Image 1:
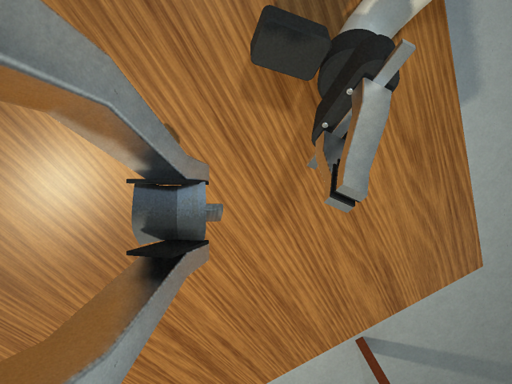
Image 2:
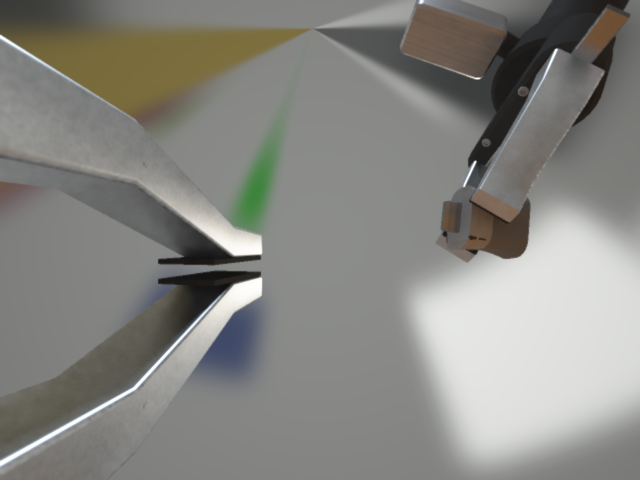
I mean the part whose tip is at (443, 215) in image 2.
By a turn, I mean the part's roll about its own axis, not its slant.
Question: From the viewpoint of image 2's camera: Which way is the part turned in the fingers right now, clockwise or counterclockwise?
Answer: Clockwise

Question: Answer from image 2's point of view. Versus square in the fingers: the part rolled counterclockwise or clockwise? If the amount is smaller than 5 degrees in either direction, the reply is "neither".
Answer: Clockwise

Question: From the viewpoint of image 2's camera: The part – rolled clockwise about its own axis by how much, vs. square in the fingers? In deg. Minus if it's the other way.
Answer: 25.1
